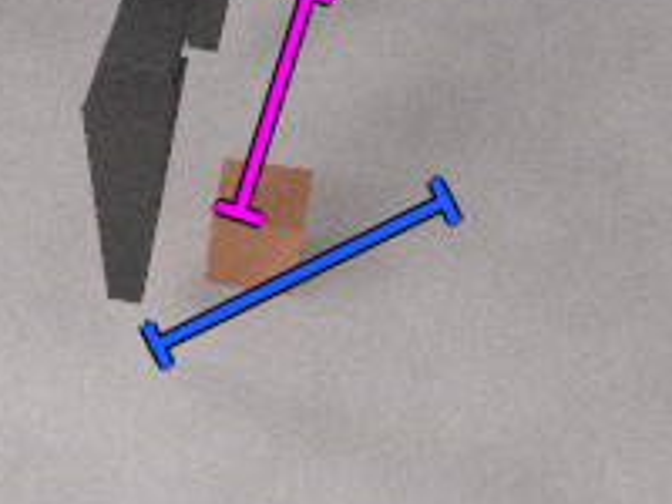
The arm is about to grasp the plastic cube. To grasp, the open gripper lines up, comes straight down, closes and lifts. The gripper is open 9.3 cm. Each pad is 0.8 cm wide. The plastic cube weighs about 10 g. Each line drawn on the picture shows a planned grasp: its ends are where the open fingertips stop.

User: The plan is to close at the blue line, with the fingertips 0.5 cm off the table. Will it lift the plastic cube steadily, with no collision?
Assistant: No
